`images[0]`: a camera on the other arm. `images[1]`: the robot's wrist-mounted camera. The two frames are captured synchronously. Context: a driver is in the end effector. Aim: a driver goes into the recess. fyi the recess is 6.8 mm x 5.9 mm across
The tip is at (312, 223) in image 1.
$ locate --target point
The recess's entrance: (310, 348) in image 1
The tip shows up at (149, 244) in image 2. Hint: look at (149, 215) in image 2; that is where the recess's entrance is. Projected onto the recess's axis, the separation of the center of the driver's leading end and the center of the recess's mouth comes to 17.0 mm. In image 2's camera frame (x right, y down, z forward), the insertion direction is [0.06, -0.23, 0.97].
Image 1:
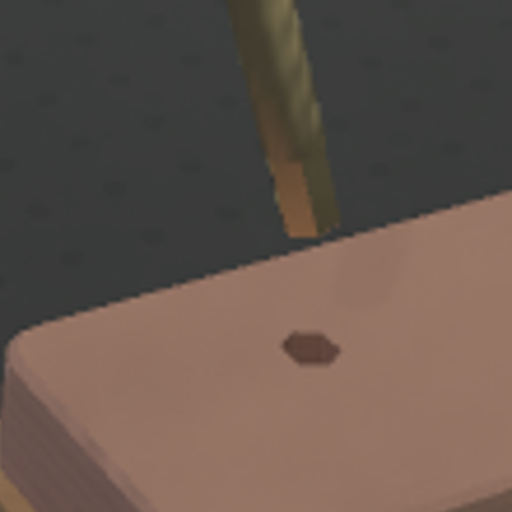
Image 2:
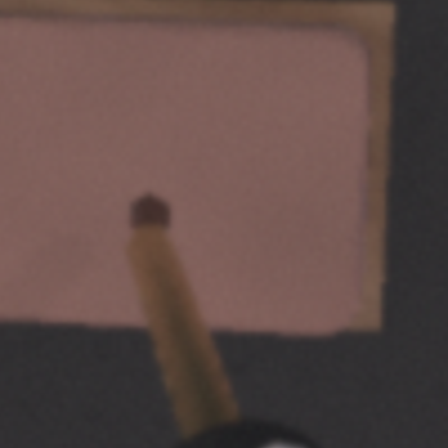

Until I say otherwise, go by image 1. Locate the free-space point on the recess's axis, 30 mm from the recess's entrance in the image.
(355, 114)

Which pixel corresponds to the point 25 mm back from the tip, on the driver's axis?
(264, 19)

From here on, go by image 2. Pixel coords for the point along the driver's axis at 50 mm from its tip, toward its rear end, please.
(211, 427)

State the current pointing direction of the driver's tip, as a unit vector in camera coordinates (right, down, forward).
[-0.22, -0.40, 0.89]

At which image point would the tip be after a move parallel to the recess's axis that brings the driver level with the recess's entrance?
(167, 219)

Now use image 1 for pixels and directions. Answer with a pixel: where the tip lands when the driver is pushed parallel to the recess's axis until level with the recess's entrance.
(288, 352)

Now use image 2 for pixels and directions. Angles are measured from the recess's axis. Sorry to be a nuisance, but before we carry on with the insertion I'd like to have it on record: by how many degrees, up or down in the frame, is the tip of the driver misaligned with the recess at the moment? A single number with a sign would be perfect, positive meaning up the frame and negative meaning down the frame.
+11°

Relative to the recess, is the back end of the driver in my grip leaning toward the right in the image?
Yes

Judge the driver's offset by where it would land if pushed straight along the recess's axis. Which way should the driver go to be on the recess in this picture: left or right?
left

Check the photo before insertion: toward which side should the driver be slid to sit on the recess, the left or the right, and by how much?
The left, 2.6 mm

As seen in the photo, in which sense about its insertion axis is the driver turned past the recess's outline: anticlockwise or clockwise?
clockwise

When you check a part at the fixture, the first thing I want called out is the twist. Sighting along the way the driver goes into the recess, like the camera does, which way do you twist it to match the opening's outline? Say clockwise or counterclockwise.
counterclockwise

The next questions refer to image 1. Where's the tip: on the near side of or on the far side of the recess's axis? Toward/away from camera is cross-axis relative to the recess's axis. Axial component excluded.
Near side
